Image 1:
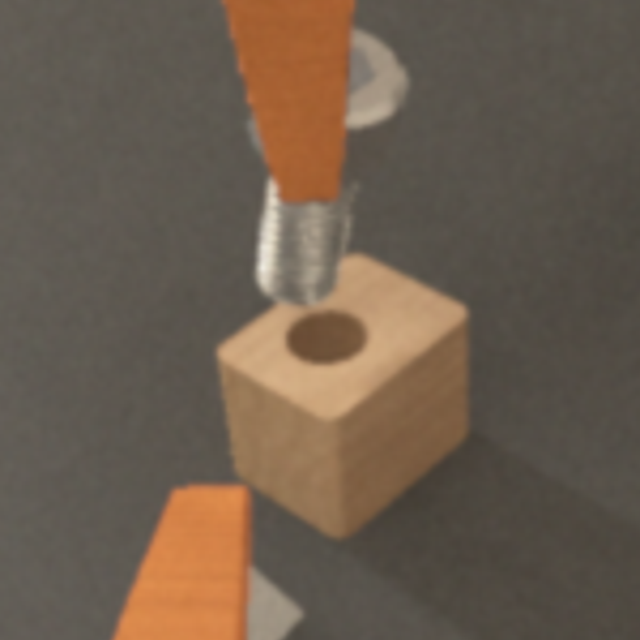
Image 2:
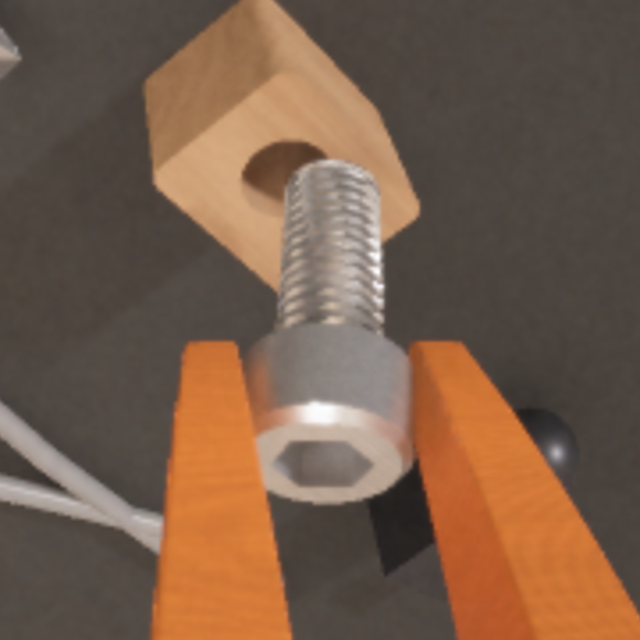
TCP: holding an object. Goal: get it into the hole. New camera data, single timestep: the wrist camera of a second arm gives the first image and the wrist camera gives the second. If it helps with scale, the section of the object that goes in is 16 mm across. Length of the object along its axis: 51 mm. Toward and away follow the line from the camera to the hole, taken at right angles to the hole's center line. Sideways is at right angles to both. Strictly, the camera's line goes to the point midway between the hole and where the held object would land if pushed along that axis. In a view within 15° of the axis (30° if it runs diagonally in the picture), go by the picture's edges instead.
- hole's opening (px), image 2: x=287, y=179
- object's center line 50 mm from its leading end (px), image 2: x=322, y=459
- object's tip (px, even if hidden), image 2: x=332, y=191
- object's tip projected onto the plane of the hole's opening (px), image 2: x=320, y=156
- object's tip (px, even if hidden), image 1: x=296, y=278
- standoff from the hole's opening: 10.5 mm
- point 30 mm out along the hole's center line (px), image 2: x=318, y=292
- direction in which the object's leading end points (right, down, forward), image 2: [0.18, -0.79, 0.59]

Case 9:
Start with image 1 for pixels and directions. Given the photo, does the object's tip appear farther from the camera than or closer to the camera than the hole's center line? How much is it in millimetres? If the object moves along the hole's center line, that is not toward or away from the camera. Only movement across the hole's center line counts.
farther, 5.5 mm

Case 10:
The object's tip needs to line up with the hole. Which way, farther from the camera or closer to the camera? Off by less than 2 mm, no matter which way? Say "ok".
closer
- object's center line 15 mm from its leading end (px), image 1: x=306, y=222

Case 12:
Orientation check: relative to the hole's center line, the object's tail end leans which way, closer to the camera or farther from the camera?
closer

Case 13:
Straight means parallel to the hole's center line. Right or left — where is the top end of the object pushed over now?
It is pushed over to the right.

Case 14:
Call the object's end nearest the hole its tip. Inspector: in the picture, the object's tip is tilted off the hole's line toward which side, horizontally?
Left
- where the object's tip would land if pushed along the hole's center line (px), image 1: x=300, y=321
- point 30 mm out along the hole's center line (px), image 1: x=315, y=207
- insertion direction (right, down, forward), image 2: [0.00, -0.67, 0.75]
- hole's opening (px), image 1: x=327, y=337

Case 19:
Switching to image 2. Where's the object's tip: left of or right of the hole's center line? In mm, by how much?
right, 6.8 mm
